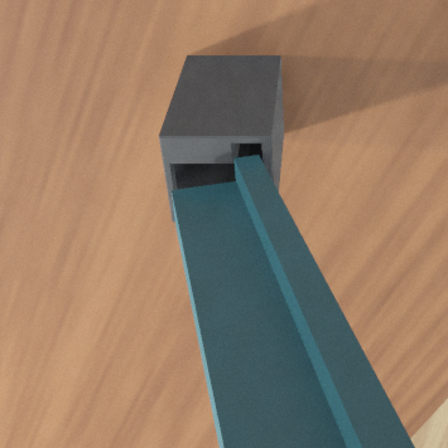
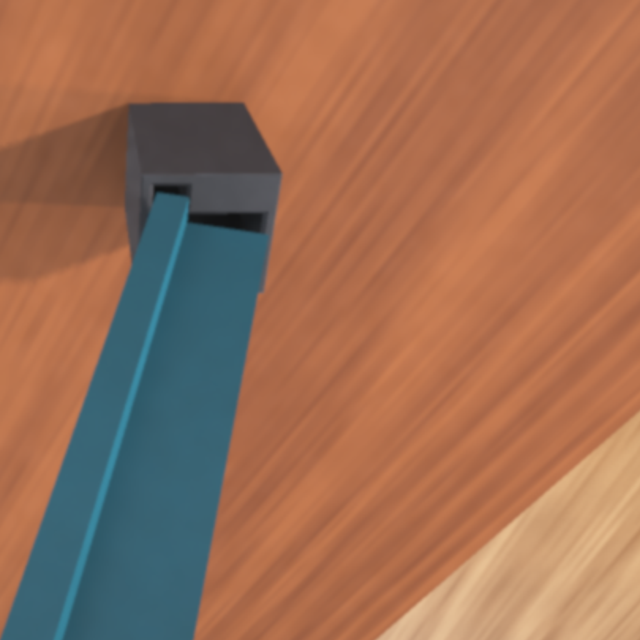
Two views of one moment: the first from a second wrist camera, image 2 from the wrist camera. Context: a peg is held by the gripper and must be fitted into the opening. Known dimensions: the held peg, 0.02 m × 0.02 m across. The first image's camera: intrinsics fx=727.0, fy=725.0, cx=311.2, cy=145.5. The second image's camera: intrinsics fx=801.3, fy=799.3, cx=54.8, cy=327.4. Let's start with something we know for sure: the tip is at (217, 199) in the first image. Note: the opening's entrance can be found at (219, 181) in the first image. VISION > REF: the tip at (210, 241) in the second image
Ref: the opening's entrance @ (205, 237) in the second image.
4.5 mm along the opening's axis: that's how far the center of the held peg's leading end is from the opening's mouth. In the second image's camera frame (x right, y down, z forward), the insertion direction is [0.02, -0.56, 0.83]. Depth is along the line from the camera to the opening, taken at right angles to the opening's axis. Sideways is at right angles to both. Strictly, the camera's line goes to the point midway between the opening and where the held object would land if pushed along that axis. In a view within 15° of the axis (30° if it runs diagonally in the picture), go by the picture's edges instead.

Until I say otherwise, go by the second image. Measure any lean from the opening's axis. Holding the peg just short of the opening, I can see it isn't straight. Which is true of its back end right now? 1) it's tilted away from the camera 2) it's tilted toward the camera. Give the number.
1

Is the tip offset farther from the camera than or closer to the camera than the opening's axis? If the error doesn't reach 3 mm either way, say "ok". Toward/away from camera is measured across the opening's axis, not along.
ok

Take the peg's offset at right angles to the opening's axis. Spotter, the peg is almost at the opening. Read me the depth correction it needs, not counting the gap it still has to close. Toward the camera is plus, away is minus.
-1.5 mm
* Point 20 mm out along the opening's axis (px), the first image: (207, 239)
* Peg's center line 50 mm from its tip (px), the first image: (259, 324)
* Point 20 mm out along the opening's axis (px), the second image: (222, 293)
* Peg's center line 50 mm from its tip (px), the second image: (151, 465)
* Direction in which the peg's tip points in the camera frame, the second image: [0.29, -0.70, 0.65]
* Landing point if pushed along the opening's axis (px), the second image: (206, 229)
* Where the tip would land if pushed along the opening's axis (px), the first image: (219, 187)
